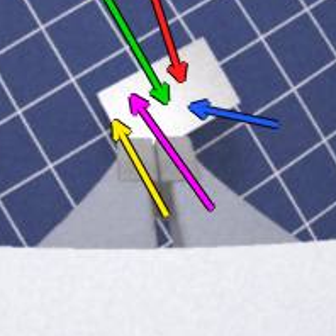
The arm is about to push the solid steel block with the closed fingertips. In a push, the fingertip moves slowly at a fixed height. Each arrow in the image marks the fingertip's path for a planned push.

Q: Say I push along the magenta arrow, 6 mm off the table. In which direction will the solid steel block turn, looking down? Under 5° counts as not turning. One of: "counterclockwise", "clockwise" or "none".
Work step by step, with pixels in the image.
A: The push goes from [210, 207] to [132, 97].
In the image, it goes mostly up.
The center of mass is at [167, 101].
The push's line passes left of the center of mass.
Pushing up, left of the center of mass, turns it clockwise.
Answer: clockwise
